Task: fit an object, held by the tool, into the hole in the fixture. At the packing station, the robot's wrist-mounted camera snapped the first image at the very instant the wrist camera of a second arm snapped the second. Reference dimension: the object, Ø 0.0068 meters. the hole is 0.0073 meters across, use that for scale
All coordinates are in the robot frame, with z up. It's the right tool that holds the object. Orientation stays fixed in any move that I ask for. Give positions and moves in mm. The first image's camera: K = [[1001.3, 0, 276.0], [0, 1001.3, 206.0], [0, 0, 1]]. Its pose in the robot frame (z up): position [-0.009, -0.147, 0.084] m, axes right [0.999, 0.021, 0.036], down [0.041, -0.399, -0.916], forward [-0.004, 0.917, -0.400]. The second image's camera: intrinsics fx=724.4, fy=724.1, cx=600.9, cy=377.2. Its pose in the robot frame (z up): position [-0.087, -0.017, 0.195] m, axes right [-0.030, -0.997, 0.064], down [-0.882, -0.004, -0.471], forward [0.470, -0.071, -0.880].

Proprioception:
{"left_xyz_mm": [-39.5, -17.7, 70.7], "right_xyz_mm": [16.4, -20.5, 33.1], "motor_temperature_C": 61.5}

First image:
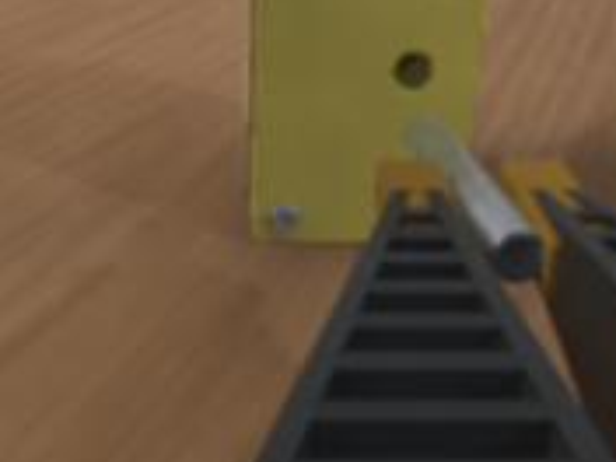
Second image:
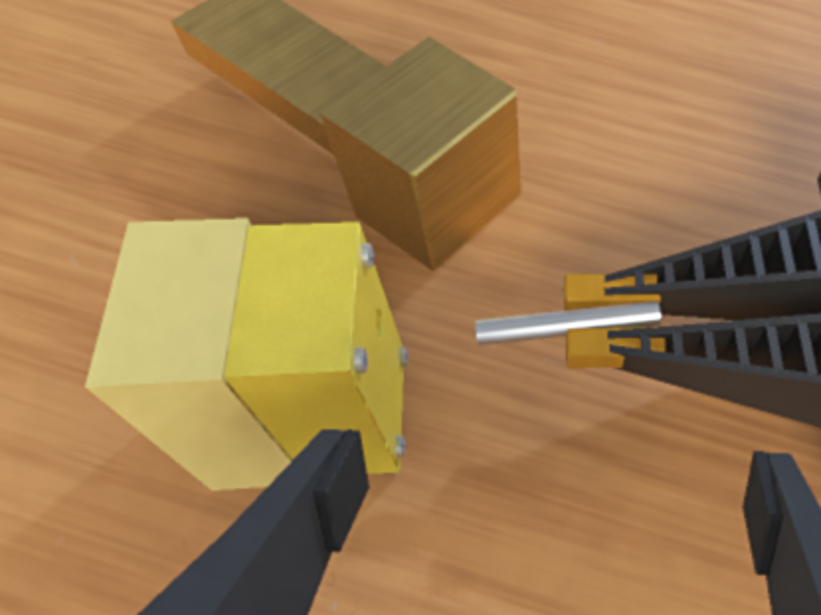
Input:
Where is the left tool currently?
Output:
[-39.5, -17.7, 70.7]

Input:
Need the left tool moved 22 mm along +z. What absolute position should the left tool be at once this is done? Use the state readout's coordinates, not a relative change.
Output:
[-39.5, -17.7, 92.7]
